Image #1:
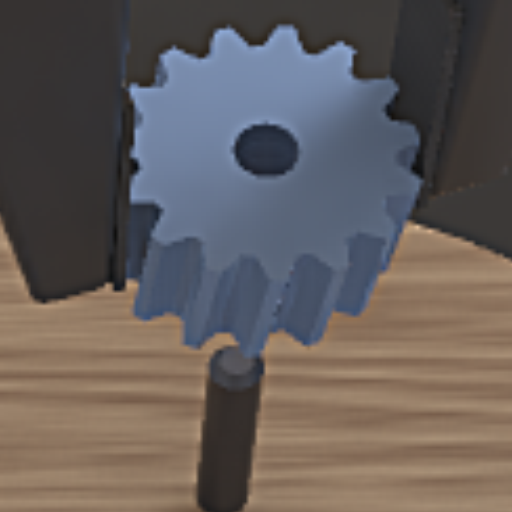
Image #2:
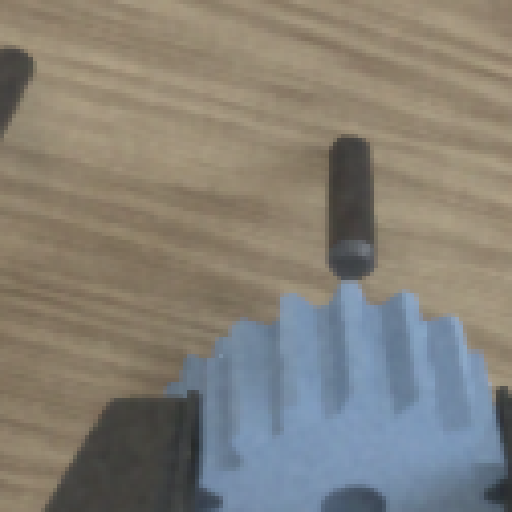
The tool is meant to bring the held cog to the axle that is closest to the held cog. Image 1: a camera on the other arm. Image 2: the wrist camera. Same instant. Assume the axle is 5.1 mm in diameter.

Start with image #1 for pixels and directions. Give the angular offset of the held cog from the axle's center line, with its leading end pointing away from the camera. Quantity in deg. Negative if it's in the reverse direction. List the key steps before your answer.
If it were straight, the held cog would be seen about 39° from end-on
It's seen about 34° from end-on
Its tail end leans 39 - 34 = 5° nearer to the camera, so its leading end points further from the camera
Answer: +5
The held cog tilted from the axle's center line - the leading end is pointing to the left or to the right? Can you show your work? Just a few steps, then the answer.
Leading end at [241, 231]
10 mm back along its center line: [261, 165]
If it were straight, that would be at [249, 156]
The difference has a component of 13.1 px to the right
At about 12.36 px/mm, that's 13.1 / 12.36 = 1.1 mm
Its tail end leans asin(1.1 / 10) = 6° that way, so its leading end points to the left
Answer: Left
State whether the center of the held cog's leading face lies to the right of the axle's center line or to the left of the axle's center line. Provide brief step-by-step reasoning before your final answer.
Leading end at [241, 231], axle at [236, 360]
Gap along the axis ≈ 19.4 mm
Pushed straight on, it lands at [227, 362]
Its miss has a component of 9.5 px to the left
Scale that way ≈ 11.17 px/mm
Offset = 9.5 / 11.17 = 0.9 mm
Answer: Left
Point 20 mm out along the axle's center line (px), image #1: [252, 224]
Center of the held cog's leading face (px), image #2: [343, 392]
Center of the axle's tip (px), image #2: [351, 266]
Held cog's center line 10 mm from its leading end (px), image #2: [351, 485]
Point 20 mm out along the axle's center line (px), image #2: [354, 397]
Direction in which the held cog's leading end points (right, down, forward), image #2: [-0.06, -0.49, 0.87]
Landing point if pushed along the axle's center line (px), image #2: [343, 265]
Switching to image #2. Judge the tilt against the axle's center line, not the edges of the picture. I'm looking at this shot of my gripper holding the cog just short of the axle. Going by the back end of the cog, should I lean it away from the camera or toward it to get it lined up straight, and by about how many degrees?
Toward the camera, 7°
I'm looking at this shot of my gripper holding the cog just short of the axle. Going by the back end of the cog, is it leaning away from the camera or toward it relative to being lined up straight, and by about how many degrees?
Away from the camera, 7°
